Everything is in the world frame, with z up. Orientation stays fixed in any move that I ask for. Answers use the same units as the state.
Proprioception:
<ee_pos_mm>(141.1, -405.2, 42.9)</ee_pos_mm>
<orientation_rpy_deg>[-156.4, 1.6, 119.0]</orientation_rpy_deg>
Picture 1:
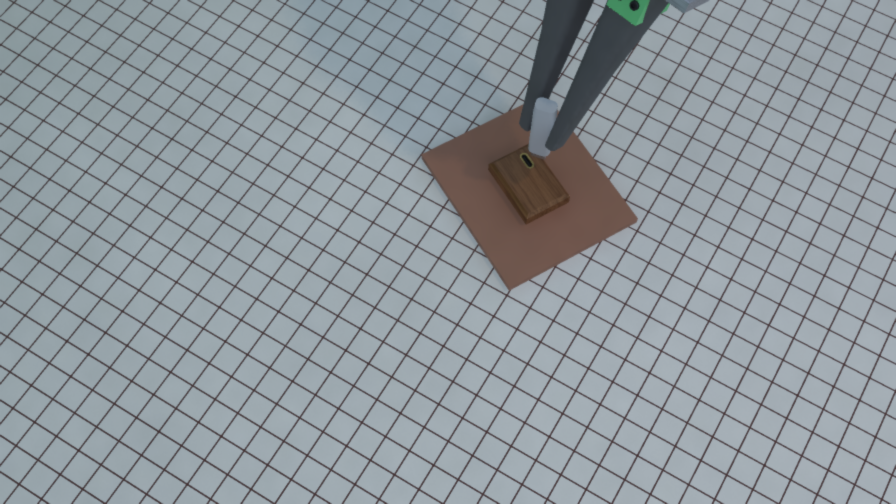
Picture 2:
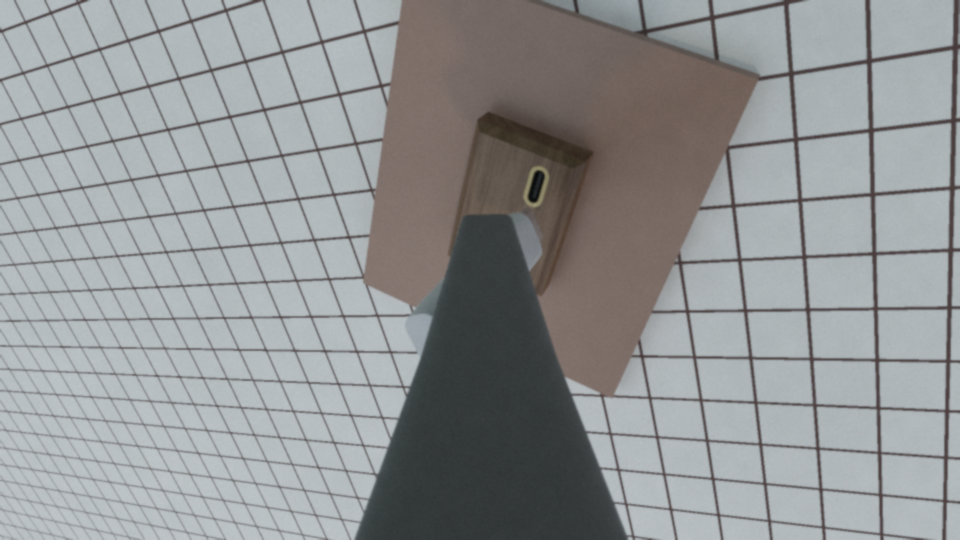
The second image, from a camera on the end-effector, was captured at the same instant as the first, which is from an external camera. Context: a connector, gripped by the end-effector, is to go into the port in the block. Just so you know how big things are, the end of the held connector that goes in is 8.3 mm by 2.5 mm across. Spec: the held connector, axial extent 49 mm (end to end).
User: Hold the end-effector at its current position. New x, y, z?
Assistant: (141.1, -405.2, 42.9)
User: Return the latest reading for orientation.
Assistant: [-156.4, 1.6, 119.0]
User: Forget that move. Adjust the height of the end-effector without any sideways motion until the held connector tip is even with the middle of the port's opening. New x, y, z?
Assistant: (141.1, -405.2, 34.4)
